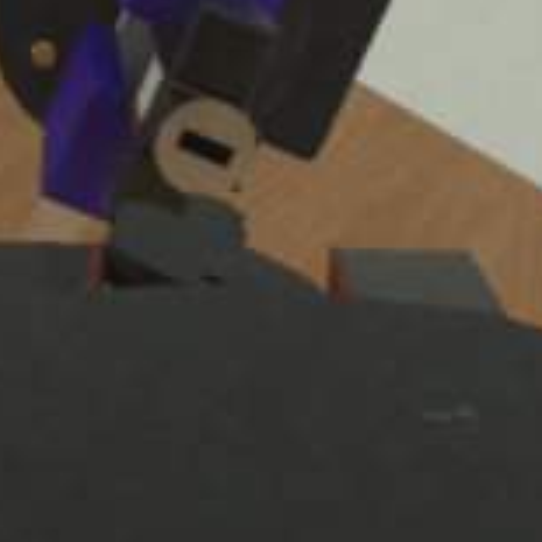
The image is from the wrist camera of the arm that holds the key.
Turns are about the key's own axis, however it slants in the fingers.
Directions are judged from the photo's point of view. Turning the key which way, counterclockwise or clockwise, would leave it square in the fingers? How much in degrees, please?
23° counterclockwise
